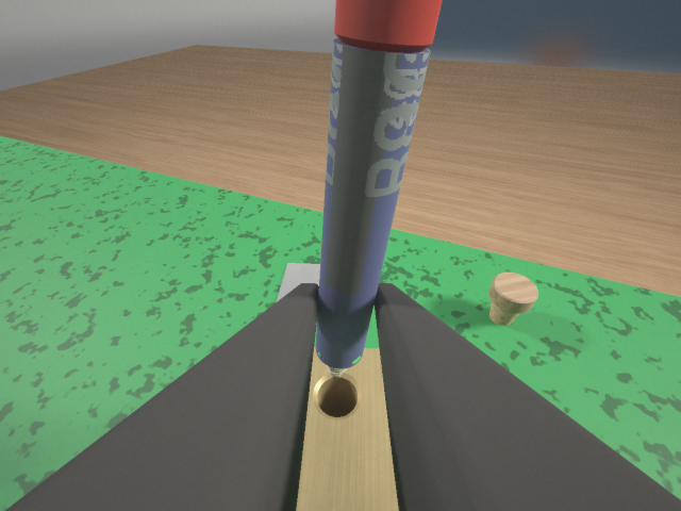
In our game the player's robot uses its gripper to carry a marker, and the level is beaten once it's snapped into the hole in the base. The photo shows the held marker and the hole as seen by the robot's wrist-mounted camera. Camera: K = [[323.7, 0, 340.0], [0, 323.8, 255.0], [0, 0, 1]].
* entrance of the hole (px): [337, 394]
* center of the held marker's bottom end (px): [335, 377]
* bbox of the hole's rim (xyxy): [316, 375, 357, 415]
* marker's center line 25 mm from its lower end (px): [342, 329]
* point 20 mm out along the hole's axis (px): [335, 364]
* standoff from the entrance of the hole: 1.6 cm
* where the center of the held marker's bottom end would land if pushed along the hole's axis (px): [336, 399]
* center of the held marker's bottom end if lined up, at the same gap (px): [336, 372]
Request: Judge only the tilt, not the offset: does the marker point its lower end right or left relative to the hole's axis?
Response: left
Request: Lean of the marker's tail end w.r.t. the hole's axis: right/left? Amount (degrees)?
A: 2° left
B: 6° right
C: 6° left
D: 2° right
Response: B
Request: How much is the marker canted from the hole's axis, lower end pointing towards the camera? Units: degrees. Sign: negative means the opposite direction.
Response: +1
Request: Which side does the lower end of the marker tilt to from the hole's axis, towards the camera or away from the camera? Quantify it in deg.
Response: 1° towards
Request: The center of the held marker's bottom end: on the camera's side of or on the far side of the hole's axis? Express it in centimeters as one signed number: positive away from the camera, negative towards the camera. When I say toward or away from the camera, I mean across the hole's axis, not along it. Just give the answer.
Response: -0.2
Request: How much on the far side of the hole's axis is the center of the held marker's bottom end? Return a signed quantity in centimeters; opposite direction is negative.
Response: -0.2
